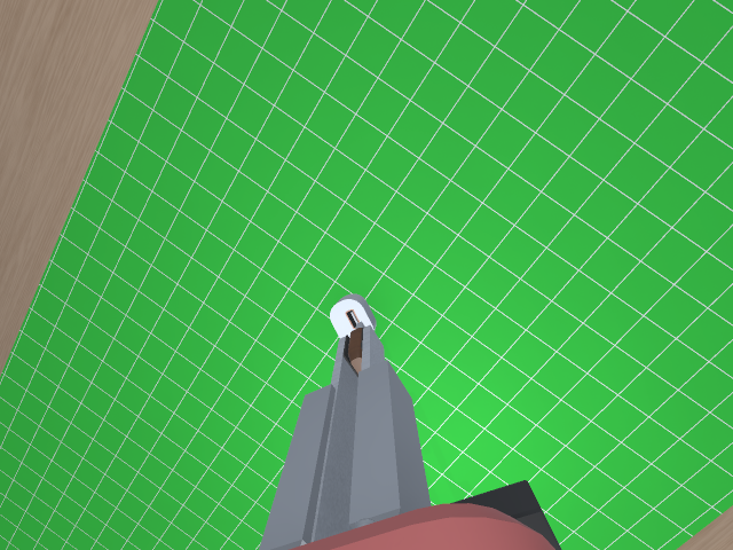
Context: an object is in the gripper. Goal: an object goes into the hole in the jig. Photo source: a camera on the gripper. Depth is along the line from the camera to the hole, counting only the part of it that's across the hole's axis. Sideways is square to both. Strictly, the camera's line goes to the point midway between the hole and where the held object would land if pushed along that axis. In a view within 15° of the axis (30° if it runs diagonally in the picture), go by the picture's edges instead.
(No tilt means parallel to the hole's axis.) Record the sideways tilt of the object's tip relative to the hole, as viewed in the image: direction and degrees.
Left, 12°

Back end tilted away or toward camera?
away

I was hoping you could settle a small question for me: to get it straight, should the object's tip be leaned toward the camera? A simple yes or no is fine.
No

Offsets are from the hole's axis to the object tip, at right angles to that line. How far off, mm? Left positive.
-9.3 mm
